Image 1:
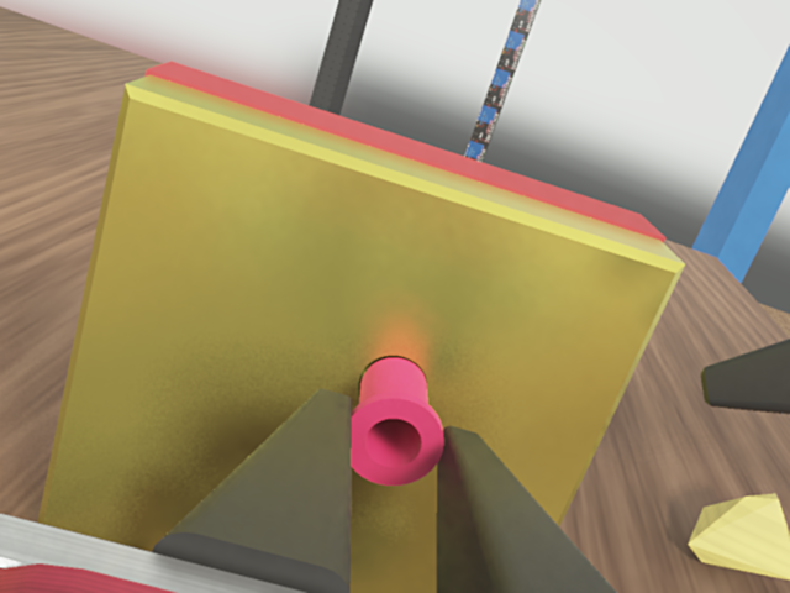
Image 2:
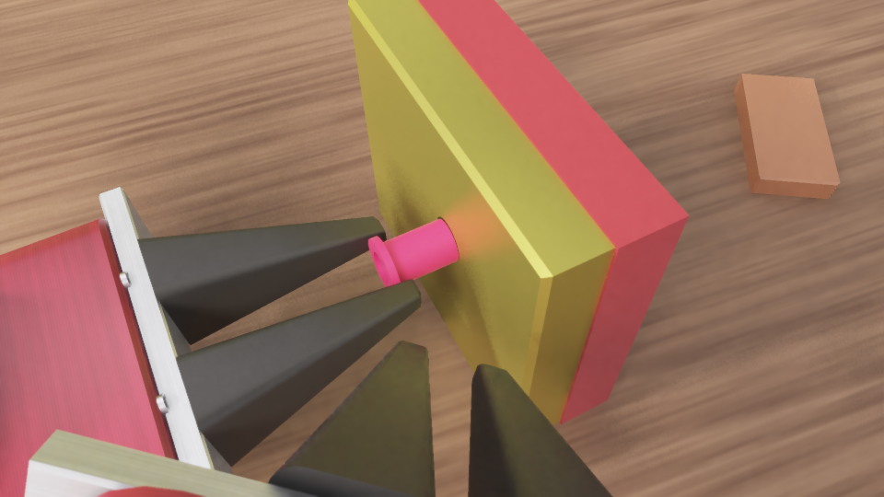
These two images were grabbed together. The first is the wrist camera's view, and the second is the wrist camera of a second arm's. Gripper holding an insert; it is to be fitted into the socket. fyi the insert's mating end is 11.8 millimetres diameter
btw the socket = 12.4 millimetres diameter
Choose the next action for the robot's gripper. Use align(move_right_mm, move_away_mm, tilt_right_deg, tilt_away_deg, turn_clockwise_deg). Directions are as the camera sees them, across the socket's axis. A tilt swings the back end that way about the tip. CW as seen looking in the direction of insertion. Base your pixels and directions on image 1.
align(-0.2, -0.2, 0, 0, 0)
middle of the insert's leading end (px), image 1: x=393, y=387
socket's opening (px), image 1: x=392, y=386
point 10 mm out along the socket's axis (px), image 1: x=392, y=413
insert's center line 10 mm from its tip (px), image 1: x=393, y=415
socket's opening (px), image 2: x=448, y=238
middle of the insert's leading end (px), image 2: x=447, y=240
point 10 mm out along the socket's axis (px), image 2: x=413, y=253
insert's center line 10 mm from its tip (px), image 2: x=412, y=254
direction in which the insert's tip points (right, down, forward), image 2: [0.89, -0.38, 0.25]
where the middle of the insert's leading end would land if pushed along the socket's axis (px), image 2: x=448, y=239
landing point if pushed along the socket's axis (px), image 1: x=393, y=387
